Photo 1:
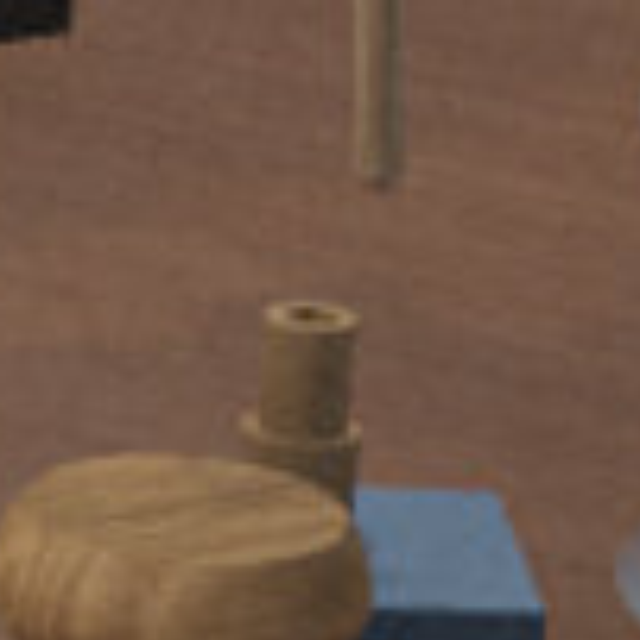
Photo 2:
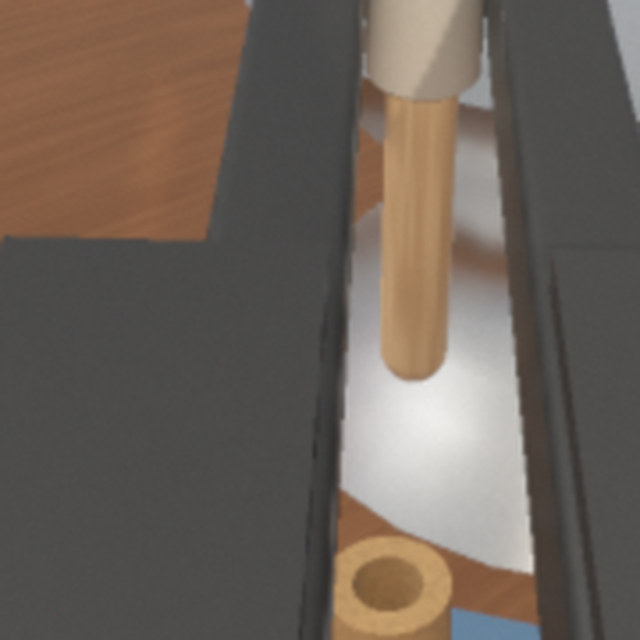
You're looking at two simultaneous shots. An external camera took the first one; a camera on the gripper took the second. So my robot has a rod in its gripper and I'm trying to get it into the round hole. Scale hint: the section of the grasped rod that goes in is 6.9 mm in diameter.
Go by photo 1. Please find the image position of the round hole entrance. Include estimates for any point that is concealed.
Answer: (312, 316)
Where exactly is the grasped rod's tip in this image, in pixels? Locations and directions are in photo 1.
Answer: (380, 190)
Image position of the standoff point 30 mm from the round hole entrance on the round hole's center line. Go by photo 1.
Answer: (333, 98)
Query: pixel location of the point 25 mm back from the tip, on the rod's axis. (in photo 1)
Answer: (380, 7)
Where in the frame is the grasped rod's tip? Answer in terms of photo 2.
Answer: (412, 372)
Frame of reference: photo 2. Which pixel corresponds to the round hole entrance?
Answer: (388, 583)
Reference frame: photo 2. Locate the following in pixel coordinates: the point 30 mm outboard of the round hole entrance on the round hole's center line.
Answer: (385, 305)
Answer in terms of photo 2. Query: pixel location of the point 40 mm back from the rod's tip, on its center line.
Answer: (424, 21)
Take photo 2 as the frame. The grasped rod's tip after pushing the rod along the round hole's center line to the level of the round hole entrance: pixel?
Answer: (413, 530)
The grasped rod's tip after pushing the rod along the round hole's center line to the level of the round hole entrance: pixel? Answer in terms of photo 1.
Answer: (367, 319)
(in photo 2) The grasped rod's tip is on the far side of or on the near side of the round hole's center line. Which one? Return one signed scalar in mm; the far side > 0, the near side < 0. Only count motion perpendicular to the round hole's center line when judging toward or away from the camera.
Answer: 7
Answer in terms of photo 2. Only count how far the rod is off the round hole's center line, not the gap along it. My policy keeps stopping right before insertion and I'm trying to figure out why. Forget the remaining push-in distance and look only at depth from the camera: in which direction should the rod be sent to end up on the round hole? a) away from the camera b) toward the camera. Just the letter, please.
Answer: b
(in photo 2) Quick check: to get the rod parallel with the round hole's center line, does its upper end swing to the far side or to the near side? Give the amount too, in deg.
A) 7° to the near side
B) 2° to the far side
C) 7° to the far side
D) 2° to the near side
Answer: C
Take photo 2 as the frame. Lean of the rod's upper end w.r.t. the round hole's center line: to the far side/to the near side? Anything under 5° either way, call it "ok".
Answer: Near side
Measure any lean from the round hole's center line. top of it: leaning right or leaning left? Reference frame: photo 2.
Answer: right
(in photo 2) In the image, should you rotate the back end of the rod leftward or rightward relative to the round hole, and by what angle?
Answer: Leftward, 2°
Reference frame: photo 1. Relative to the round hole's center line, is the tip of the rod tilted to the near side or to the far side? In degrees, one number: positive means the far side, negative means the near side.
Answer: 5
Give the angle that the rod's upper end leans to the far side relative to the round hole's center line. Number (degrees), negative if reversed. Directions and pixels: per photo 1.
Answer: -5
